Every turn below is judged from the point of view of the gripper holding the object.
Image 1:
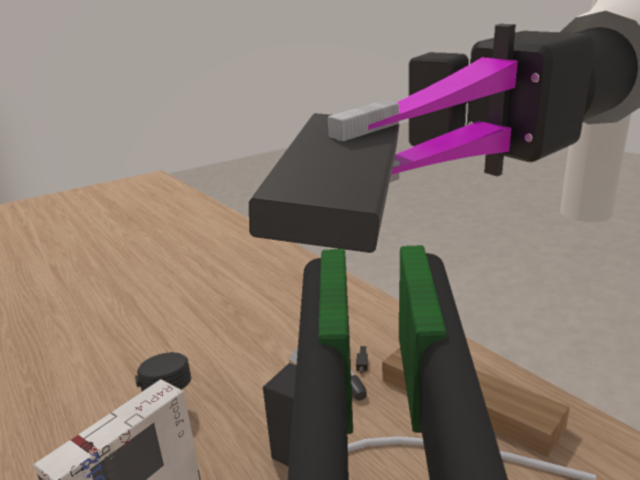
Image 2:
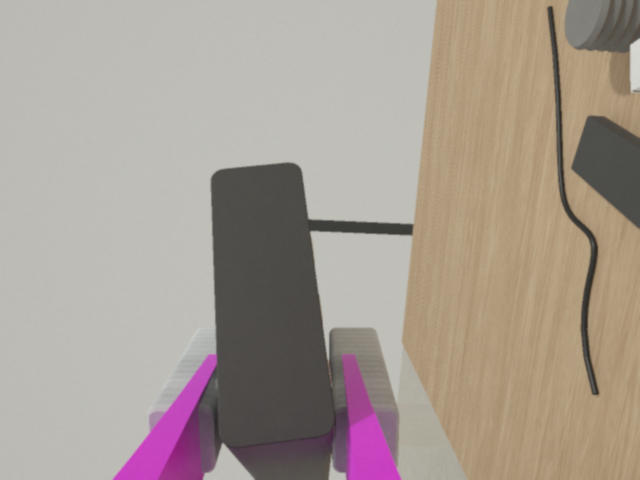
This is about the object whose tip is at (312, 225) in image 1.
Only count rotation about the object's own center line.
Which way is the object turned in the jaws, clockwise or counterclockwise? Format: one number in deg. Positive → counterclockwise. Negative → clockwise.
7.1
